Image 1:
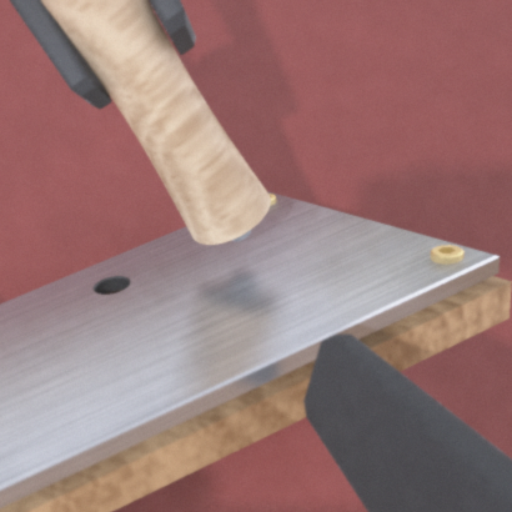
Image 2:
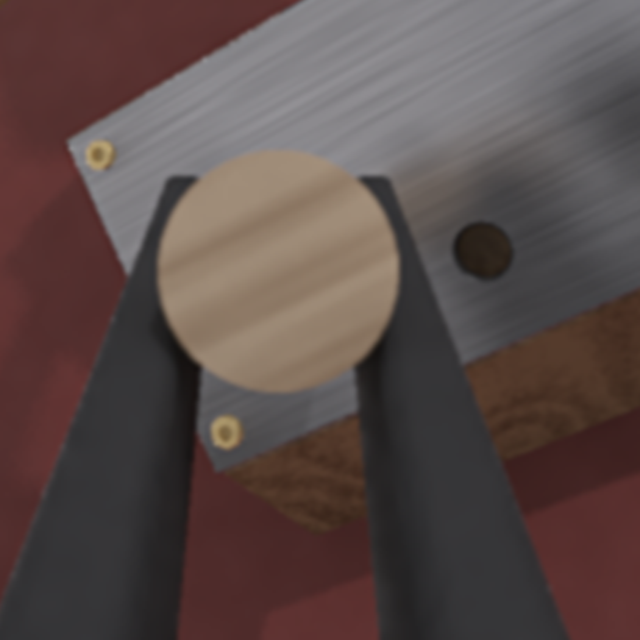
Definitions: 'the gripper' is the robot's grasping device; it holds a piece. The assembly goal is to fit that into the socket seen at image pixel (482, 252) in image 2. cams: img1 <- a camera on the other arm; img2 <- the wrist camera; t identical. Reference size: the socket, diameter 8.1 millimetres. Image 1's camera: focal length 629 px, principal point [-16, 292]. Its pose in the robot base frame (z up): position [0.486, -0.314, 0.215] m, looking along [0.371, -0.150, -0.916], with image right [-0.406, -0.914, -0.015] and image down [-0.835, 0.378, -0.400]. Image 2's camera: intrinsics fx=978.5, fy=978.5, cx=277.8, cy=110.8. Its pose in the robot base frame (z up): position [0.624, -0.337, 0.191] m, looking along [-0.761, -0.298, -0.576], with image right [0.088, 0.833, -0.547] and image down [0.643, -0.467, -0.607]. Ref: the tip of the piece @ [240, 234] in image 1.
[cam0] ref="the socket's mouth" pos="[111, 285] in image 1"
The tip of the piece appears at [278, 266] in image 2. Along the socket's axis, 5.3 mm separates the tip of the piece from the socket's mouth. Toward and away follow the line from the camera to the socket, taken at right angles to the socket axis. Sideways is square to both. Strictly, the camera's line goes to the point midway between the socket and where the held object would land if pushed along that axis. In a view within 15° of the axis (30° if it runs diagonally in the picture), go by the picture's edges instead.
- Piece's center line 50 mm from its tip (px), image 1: [124, 45]
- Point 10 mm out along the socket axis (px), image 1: [102, 247]
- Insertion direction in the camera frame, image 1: [0.29, 0.86, 0.42]
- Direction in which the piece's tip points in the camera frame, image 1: [0.61, 0.67, 0.42]
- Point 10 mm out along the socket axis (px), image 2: [471, 261]
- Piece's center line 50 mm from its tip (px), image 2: [278, 267]
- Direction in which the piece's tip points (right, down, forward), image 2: [0.00, 0.15, 0.99]
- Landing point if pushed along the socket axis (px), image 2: [289, 261]
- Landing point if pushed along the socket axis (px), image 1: [243, 255]
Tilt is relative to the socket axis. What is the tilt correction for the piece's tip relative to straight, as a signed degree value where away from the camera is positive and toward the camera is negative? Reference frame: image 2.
-21.4°
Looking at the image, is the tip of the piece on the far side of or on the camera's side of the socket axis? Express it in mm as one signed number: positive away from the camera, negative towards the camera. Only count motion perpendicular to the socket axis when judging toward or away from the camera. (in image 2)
27.1
